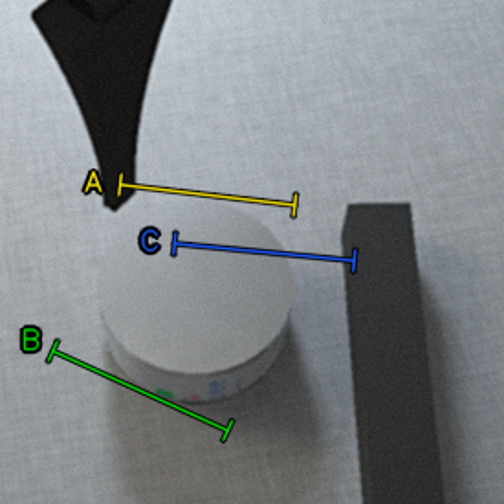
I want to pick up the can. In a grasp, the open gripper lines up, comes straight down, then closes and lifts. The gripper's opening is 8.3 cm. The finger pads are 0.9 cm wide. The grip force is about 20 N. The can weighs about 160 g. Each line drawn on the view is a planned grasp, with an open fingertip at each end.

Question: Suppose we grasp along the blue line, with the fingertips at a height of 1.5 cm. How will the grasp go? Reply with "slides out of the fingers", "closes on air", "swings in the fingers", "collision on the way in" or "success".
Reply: collision on the way in
